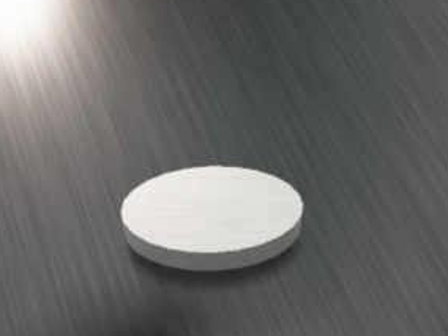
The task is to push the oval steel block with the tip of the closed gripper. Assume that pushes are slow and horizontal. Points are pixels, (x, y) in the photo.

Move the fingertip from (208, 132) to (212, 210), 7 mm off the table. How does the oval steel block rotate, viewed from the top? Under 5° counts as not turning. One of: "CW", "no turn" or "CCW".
no turn

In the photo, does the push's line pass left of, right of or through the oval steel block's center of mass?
Through it

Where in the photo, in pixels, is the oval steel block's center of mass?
(212, 217)

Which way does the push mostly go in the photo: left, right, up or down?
down
